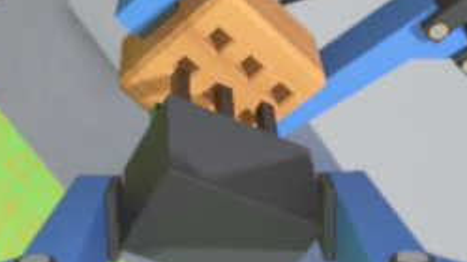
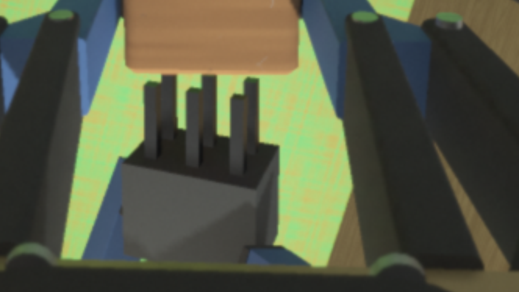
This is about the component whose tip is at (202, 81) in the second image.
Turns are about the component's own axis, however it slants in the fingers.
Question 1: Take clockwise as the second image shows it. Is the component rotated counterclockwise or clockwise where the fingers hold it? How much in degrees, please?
29 degrees counterclockwise

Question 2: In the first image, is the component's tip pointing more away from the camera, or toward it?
away

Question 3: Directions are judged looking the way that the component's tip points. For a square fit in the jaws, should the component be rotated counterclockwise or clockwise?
counterclockwise
